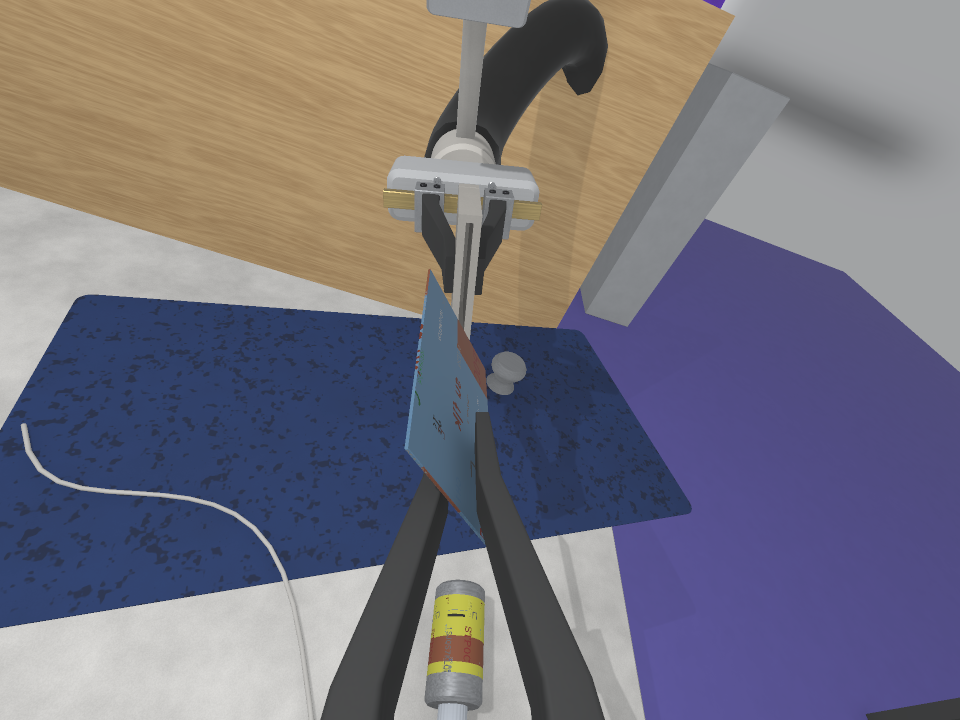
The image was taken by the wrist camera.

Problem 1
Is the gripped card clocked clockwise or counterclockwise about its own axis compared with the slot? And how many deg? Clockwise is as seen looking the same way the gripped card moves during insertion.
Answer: Counterclockwise, 29 degrees
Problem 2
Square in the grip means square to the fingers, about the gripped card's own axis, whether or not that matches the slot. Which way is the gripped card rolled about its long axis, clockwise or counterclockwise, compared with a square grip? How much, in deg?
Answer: Counterclockwise, 24 degrees
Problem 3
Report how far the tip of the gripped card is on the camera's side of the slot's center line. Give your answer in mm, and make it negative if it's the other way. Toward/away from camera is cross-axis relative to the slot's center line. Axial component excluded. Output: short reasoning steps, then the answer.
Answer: Tip at [459, 323], slot at [464, 286]
Gap along the axis ≈ 18.4 mm
Pushed straight in, it lands at [459, 300]
Its miss has a component of 14.7 px away from the camera
Scale that way ≈ 1.99 px/mm
Offset = 14.7 / 1.99 = 7.4 mm
Answer: -7.4
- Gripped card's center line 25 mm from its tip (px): [459, 361]
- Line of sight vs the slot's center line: 29 degrees
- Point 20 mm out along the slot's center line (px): [464, 310]
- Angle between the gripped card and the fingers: 0 degrees
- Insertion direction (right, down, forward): [-0.04, -0.62, 0.78]
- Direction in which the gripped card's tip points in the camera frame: [-0.04, -0.62, 0.78]
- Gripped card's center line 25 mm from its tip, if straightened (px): [459, 361]
